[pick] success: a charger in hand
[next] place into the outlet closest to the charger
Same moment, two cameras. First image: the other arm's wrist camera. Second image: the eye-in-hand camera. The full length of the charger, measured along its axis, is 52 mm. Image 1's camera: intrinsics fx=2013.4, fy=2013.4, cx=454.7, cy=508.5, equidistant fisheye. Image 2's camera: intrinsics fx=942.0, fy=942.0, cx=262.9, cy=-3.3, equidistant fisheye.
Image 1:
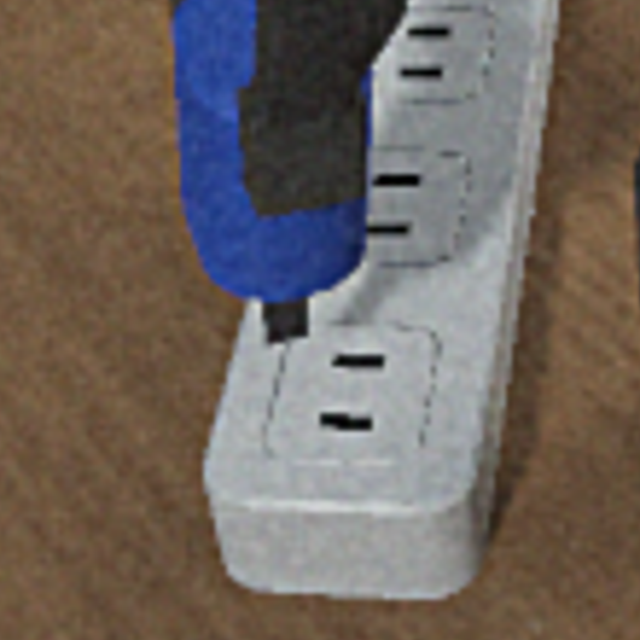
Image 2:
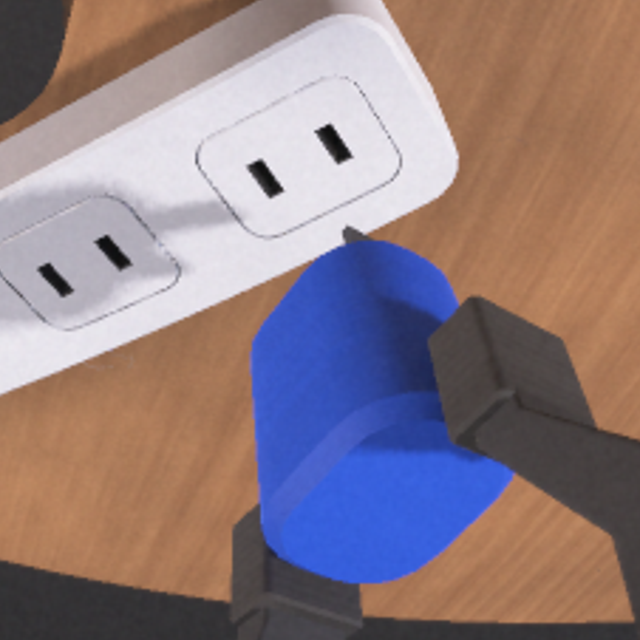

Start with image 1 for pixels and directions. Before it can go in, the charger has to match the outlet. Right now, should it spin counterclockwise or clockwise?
clockwise
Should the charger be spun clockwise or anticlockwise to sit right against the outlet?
clockwise
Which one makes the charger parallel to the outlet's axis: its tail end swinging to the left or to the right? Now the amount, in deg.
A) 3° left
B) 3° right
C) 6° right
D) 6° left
D
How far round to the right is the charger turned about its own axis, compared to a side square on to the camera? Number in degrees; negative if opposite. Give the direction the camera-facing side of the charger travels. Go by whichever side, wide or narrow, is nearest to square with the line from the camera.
+16
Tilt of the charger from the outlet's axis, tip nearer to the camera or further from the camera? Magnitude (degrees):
7° further
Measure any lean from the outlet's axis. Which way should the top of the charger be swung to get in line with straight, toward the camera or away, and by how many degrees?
Away from the camera, 7°
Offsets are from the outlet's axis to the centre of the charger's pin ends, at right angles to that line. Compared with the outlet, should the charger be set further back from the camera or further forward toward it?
Further forward
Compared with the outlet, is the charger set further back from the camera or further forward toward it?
Further back
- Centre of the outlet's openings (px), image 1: [352, 391]
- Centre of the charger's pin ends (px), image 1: [274, 306]
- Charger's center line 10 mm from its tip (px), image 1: [273, 259]
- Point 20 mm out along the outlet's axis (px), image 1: [338, 291]
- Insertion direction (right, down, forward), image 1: [0.06, 0.66, 0.75]
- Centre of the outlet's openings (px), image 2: [299, 161]
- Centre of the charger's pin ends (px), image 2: [336, 267]
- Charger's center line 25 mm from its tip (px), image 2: [359, 364]
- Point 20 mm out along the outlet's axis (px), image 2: [309, 238]
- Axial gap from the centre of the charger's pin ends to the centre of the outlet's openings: 16.3 mm
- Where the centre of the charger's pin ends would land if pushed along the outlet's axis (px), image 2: [326, 204]
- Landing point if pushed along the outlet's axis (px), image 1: [287, 387]
